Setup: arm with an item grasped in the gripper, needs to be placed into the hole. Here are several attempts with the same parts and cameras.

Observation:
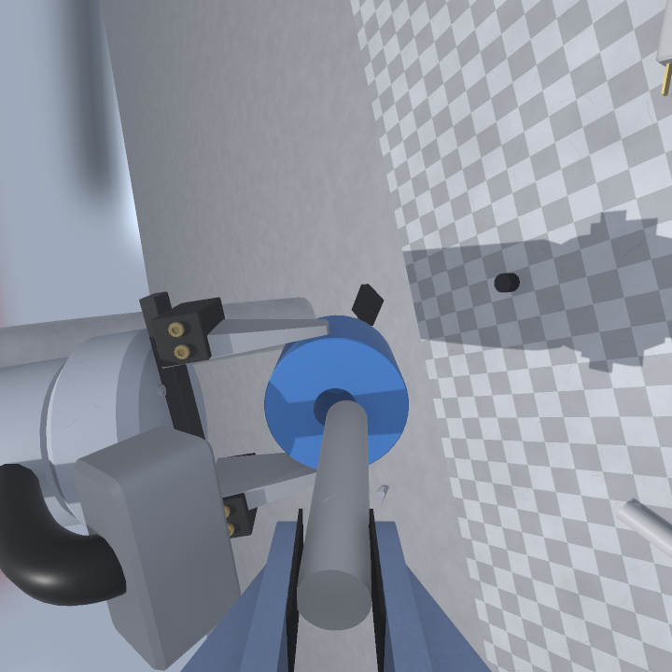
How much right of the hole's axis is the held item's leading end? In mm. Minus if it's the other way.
4
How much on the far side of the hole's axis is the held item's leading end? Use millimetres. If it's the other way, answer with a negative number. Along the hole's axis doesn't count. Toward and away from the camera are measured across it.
4
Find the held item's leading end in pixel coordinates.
[346, 419]
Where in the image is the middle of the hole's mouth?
[335, 408]

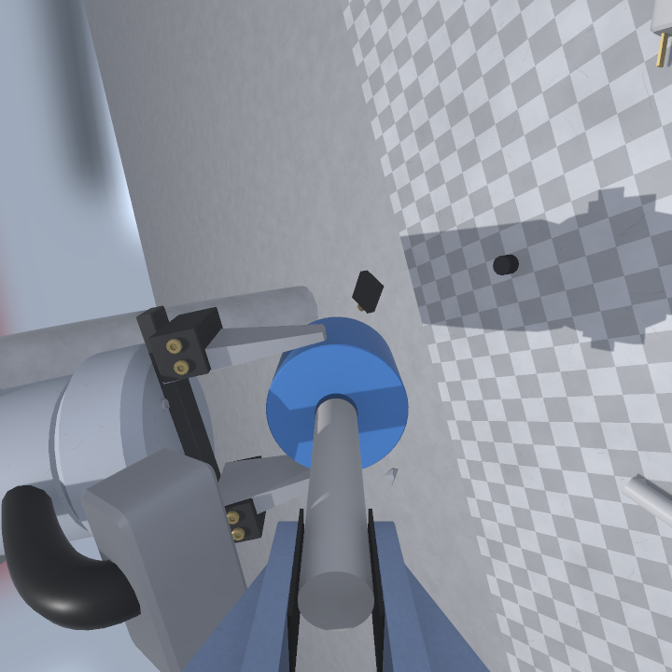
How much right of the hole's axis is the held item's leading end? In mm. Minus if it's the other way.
0
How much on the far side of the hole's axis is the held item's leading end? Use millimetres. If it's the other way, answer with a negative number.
0
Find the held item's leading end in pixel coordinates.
[336, 417]
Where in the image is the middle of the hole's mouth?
[336, 413]

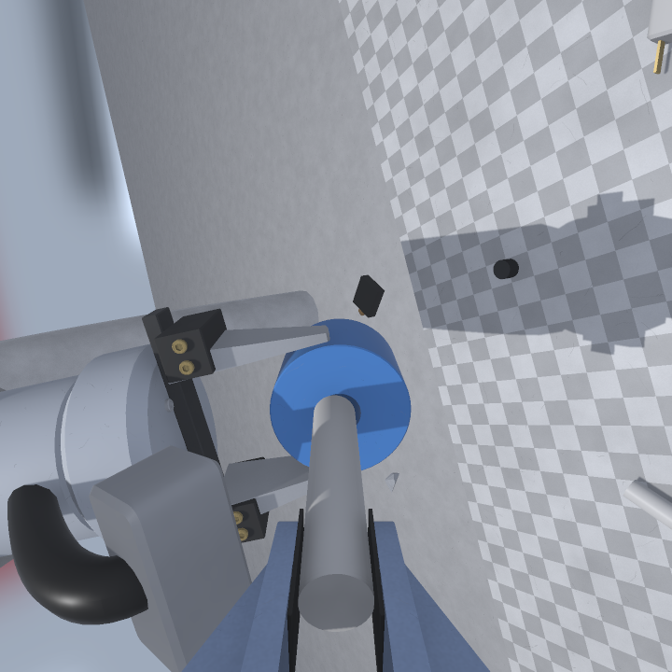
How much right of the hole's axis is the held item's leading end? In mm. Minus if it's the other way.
-2
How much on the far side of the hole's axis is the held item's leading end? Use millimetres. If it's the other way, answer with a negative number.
-2
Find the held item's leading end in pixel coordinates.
[334, 414]
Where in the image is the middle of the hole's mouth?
[339, 413]

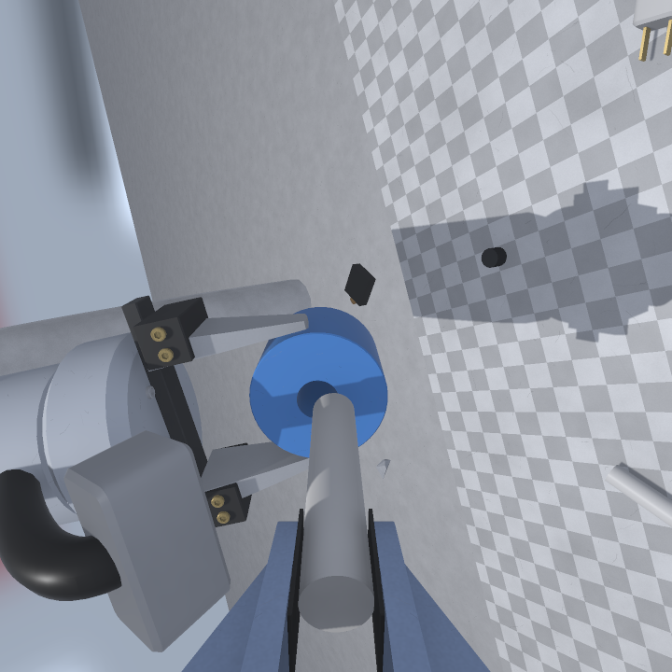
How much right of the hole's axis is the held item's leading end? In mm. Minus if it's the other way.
6
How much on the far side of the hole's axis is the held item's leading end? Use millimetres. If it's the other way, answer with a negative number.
0
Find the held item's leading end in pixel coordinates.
[333, 411]
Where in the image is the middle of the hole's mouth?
[317, 399]

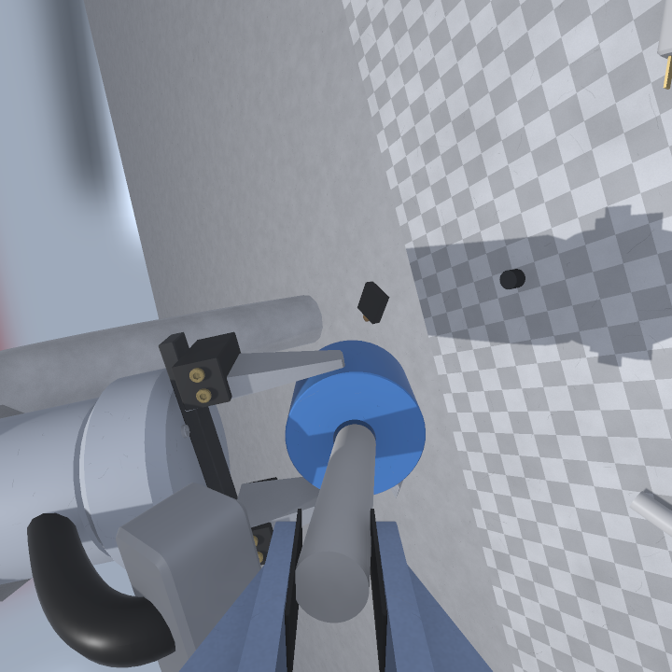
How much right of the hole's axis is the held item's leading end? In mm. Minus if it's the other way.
0
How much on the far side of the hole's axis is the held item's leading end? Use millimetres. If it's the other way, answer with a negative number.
0
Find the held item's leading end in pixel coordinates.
[355, 444]
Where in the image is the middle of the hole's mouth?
[354, 438]

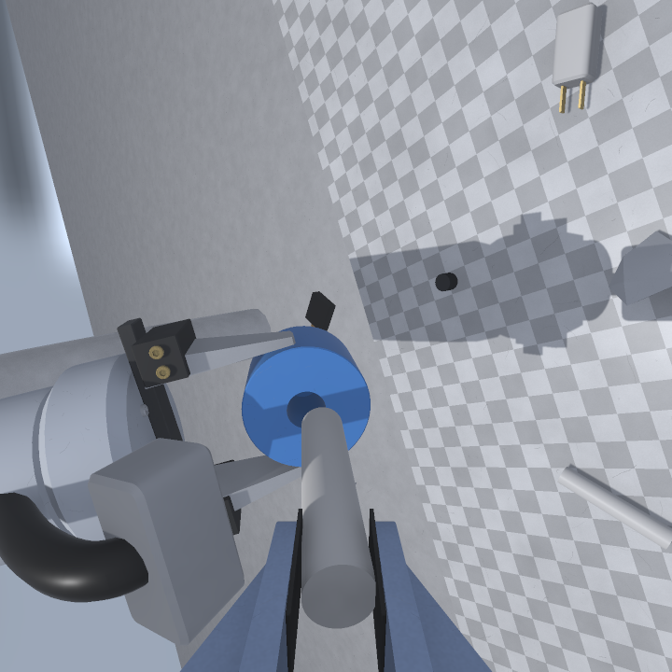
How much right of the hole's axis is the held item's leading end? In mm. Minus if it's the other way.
5
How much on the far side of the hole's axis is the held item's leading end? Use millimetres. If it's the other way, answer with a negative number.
-1
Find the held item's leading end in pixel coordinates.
[321, 426]
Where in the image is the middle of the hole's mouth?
[306, 410]
